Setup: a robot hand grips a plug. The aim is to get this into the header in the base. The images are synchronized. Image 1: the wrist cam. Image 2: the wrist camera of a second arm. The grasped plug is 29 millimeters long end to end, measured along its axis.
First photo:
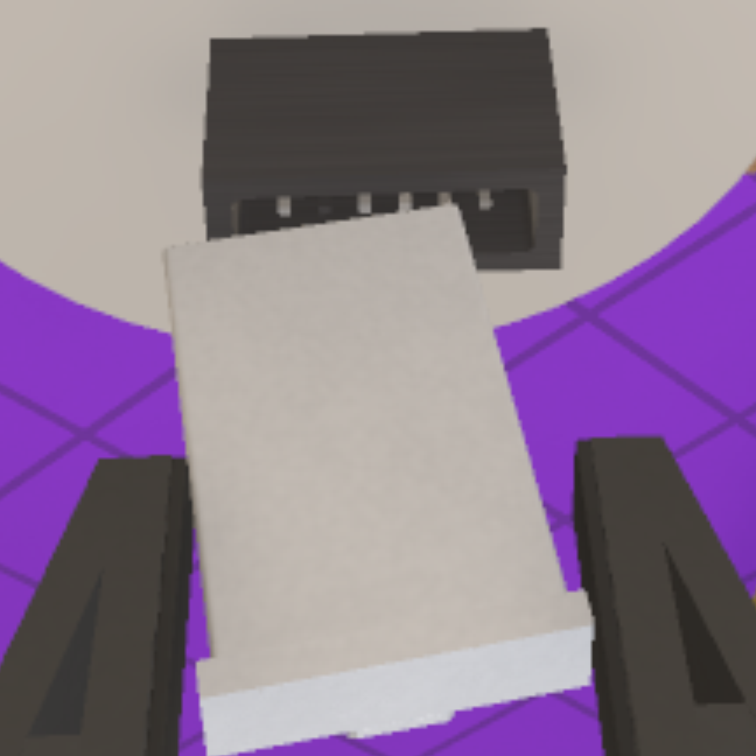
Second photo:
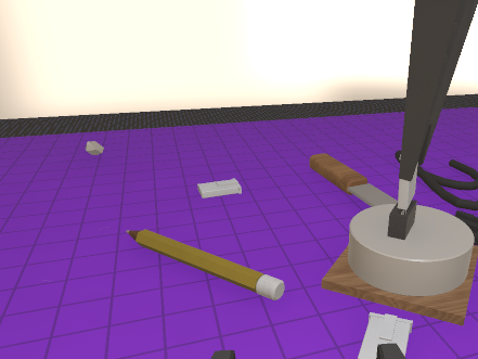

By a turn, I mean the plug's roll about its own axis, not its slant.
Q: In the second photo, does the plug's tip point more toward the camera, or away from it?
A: away
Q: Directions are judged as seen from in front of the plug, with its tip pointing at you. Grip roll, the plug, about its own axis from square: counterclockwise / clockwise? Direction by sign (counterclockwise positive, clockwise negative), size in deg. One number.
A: 0.0
